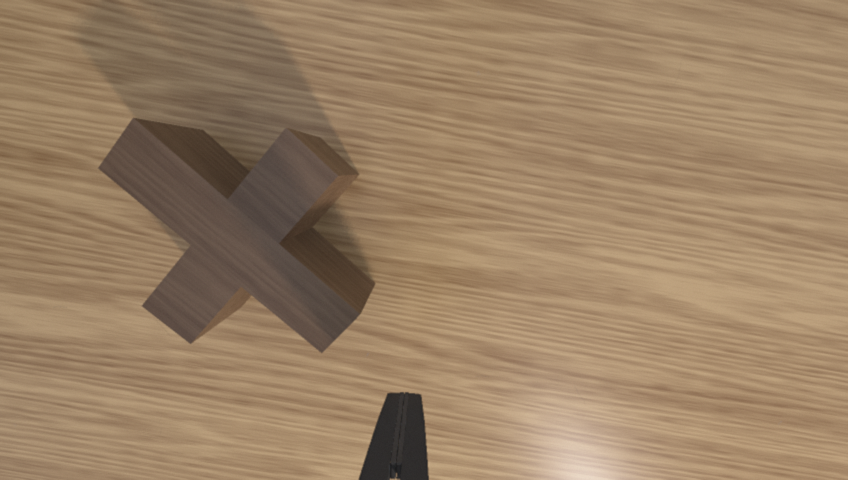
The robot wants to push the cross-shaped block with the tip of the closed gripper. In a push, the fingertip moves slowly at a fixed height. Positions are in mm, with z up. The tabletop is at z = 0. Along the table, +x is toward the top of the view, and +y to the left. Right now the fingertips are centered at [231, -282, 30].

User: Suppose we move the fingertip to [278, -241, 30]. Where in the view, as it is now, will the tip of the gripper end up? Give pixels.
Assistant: [299, 293]

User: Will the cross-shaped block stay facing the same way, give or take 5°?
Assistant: Yes.
